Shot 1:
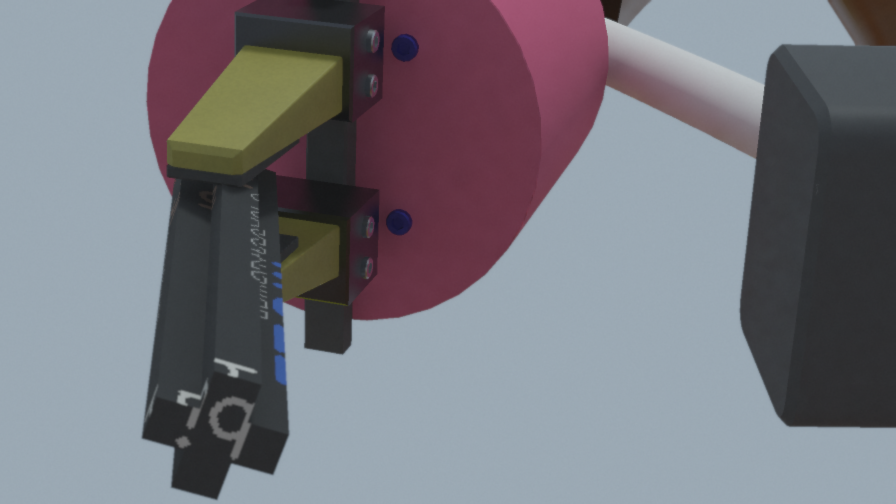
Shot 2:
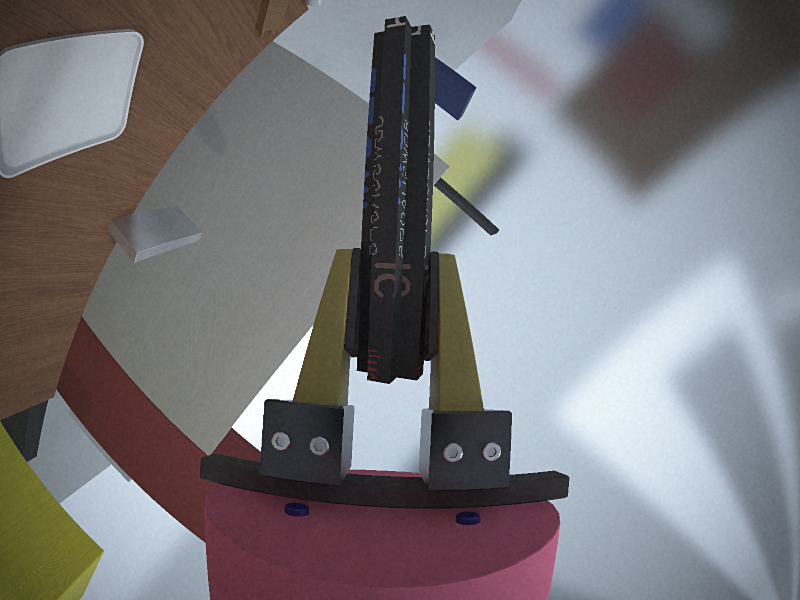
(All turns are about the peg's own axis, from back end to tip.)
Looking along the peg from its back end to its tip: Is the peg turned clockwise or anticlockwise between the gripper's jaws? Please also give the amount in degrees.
19° anticlockwise
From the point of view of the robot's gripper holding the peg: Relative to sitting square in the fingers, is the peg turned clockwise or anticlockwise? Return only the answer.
Anticlockwise
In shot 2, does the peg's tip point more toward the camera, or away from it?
Away
